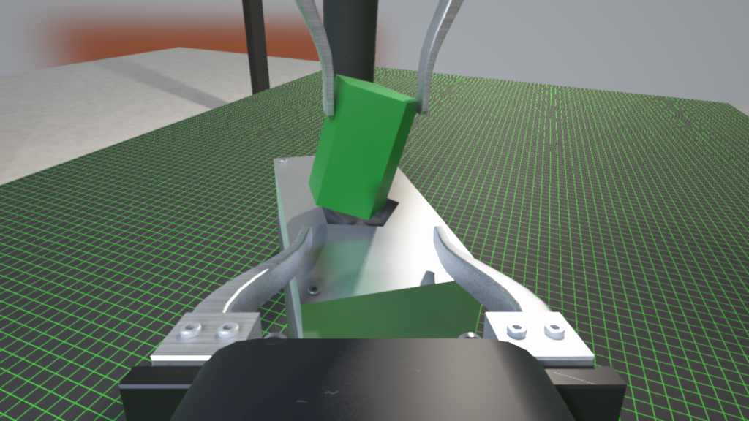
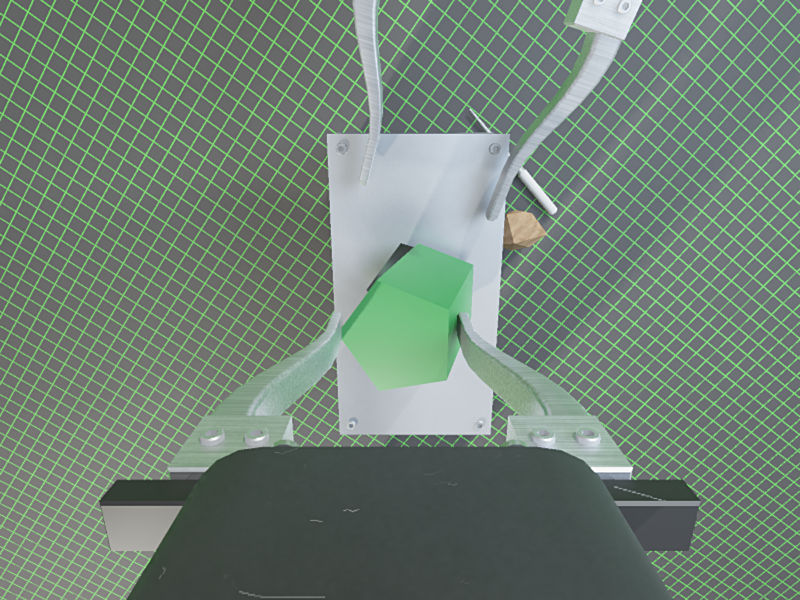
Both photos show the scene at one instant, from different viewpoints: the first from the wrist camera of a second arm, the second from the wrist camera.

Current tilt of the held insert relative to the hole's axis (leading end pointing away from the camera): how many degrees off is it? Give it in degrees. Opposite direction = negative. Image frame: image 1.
-6
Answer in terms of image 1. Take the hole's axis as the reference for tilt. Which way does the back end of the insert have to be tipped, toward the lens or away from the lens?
Toward the lens
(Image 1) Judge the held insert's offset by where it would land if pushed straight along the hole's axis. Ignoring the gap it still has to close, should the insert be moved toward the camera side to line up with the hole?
No
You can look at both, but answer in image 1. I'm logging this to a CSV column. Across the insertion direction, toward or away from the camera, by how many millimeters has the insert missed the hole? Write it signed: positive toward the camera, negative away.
3
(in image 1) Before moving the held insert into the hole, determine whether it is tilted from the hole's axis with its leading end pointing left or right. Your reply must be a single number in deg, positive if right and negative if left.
-15
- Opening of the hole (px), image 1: (358, 207)
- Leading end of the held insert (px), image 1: (345, 199)
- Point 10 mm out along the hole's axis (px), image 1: (358, 188)
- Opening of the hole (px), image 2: (416, 289)
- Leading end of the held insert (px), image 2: (432, 289)
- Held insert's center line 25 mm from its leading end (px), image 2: (417, 310)
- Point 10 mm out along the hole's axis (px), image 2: (416, 296)
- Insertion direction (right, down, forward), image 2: [0.00, -0.30, 0.95]
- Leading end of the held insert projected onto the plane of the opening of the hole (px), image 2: (431, 285)
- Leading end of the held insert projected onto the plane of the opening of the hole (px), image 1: (345, 210)
